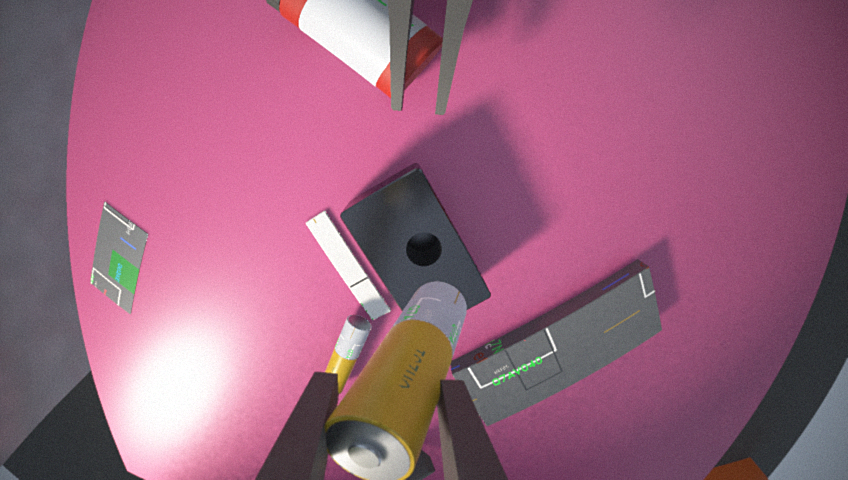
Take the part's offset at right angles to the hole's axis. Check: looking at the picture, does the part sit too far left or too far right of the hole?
Too far right

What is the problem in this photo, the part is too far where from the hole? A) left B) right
B

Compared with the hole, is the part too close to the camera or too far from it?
Too close

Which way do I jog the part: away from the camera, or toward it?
away

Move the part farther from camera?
Yes

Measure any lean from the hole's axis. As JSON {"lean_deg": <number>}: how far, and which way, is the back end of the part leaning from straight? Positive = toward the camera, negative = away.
{"lean_deg": 5}

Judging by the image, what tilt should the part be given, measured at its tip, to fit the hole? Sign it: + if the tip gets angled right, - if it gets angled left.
-16°
